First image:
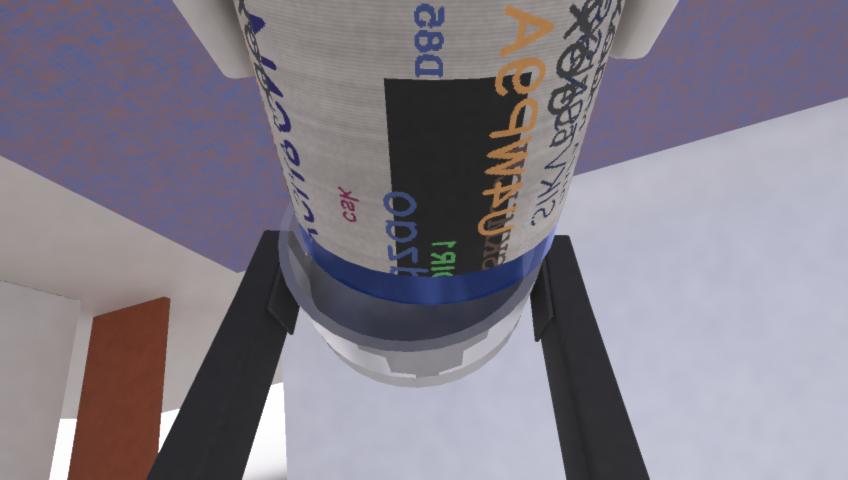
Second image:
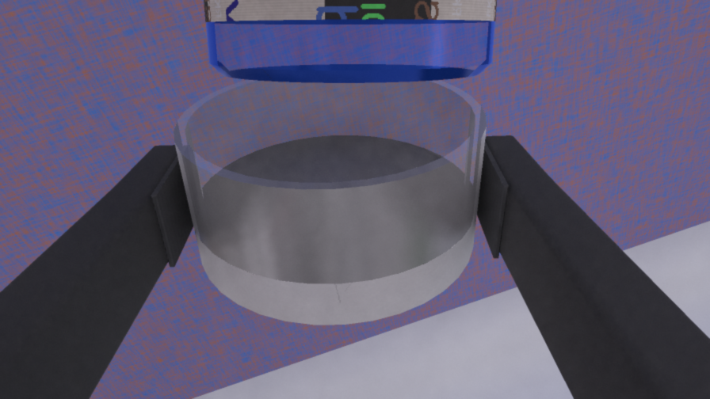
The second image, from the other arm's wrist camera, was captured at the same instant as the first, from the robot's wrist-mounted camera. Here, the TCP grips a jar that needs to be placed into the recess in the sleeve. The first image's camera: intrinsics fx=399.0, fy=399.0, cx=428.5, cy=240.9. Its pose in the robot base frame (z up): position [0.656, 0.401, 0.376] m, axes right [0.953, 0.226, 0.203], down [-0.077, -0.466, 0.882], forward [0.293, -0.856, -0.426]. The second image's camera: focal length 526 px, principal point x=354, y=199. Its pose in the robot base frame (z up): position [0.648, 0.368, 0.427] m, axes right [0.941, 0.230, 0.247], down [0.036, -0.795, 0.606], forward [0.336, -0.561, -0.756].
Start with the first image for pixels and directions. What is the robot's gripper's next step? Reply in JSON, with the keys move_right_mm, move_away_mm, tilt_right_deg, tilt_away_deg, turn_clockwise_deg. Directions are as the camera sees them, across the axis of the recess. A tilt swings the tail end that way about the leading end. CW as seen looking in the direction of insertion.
{"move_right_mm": -4.0, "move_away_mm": 5.7, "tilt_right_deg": -3, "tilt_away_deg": -13, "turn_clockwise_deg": 0}
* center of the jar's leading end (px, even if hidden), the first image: x=428, y=212
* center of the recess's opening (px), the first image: x=411, y=221
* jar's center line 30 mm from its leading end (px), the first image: x=428, y=71
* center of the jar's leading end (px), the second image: x=351, y=71
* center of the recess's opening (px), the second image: x=331, y=113
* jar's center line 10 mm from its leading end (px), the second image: x=350, y=17
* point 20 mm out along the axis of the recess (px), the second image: x=325, y=16
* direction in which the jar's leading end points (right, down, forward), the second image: [0.00, 0.95, 0.30]
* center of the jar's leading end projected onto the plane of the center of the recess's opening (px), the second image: x=352, y=121
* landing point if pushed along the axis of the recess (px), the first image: x=429, y=239
